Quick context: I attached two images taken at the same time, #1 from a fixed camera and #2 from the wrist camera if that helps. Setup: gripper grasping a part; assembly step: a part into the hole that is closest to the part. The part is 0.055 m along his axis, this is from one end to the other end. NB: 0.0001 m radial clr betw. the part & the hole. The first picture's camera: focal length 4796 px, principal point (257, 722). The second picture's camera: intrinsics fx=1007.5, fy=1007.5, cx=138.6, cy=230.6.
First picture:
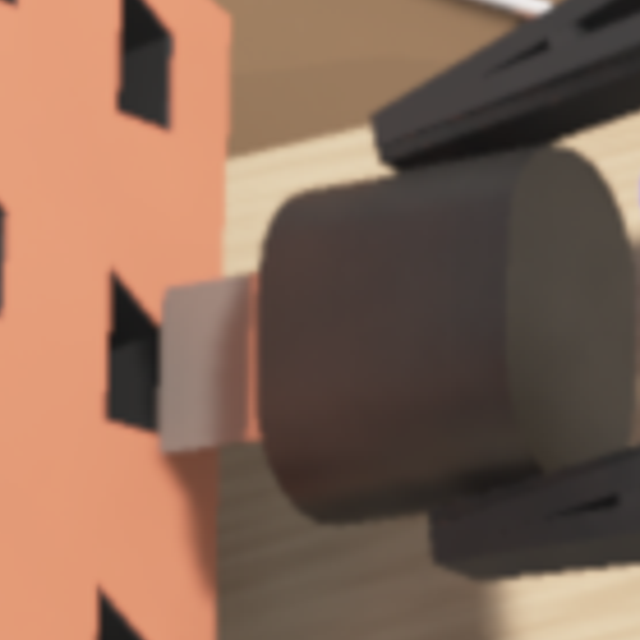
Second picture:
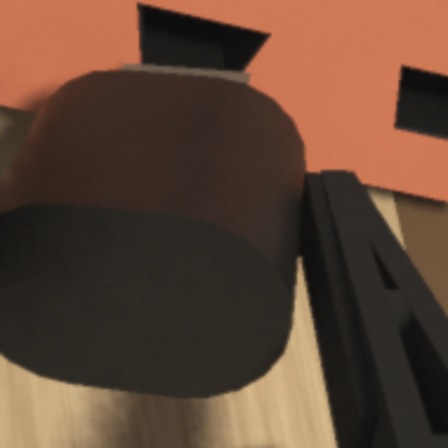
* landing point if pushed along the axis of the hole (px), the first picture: (169, 385)
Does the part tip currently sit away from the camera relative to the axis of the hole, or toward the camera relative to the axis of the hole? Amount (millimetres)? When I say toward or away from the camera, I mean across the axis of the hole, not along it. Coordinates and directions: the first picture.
6 mm away
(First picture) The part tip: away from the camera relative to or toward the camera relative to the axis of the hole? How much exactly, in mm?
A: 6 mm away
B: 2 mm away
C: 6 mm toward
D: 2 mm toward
A
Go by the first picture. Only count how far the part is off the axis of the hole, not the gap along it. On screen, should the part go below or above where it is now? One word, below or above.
above
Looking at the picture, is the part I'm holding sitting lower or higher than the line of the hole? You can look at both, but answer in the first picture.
lower
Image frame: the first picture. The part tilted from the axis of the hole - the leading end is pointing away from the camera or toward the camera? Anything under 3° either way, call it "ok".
away
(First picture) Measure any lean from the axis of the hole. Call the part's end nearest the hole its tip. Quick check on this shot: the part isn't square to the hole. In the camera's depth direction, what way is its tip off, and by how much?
Away from the camera, 6°
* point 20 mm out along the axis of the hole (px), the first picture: (271, 313)
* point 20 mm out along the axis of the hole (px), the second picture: (201, 112)
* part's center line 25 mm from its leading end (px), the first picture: (354, 352)
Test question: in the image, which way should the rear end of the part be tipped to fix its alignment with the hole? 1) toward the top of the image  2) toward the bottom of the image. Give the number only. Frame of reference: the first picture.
1
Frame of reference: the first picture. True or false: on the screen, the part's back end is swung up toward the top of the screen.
False
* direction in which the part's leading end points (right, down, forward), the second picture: [0.18, -0.56, 0.81]
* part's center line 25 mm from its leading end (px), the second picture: (162, 174)
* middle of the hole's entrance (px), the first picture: (135, 362)
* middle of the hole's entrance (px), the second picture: (195, 50)
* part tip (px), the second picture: (186, 95)
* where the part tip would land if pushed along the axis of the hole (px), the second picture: (186, 88)
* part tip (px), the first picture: (184, 379)
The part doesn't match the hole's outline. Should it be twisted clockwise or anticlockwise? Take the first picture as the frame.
clockwise
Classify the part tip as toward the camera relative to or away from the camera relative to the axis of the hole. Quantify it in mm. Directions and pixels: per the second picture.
7 mm away
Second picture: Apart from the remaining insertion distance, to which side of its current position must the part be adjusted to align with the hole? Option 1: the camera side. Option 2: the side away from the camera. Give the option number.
1
